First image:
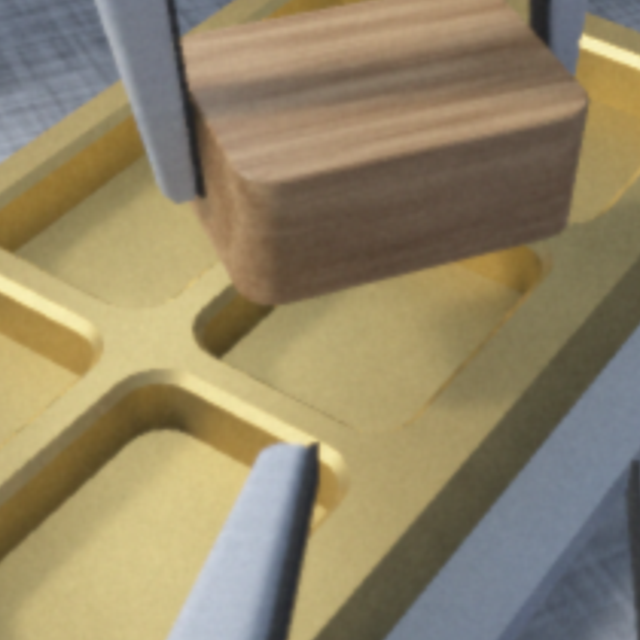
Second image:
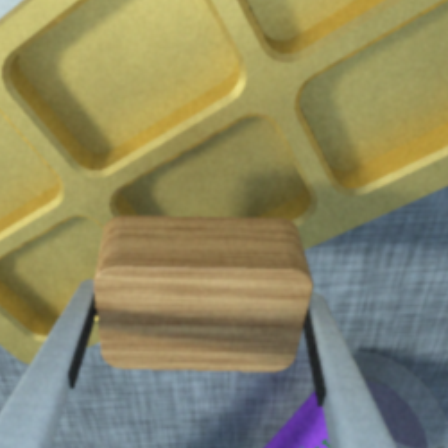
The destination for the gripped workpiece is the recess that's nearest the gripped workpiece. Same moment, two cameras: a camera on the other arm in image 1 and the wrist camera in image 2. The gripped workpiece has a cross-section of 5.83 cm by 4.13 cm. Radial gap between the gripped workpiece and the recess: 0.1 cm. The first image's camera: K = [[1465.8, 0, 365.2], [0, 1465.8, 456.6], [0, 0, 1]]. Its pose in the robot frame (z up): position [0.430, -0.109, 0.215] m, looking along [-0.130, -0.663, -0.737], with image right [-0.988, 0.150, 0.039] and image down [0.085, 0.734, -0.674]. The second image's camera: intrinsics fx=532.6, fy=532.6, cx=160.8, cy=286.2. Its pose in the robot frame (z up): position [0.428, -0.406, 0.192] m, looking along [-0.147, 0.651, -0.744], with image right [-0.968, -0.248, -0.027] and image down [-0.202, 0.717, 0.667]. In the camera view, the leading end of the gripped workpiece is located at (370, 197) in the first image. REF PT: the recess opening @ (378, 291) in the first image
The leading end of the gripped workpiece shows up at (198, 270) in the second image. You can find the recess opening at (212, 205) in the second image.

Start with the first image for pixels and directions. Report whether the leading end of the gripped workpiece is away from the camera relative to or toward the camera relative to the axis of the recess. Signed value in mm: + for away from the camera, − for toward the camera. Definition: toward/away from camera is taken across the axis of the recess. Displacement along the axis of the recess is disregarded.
-8
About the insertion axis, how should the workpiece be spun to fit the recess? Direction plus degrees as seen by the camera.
CCW 33°
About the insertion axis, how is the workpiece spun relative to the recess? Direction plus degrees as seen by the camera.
CW 33°
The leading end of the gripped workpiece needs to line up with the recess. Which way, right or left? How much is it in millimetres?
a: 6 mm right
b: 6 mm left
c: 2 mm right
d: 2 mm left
c
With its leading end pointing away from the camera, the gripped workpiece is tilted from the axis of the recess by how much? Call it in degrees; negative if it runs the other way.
0
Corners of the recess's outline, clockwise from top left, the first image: (184, 334), (370, 170), (558, 251), (387, 437)
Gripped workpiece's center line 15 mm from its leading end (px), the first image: (374, 121)
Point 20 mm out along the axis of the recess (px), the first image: (383, 205)
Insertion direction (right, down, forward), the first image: [-0.04, 0.67, 0.74]
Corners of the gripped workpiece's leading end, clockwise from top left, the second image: (103, 215), (300, 218), (280, 317), (111, 314)
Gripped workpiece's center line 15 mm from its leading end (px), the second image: (199, 303)
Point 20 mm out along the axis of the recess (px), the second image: (215, 240)
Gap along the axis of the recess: 28 mm
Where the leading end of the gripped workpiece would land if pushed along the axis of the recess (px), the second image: (196, 220)
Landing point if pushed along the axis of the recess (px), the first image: (364, 319)
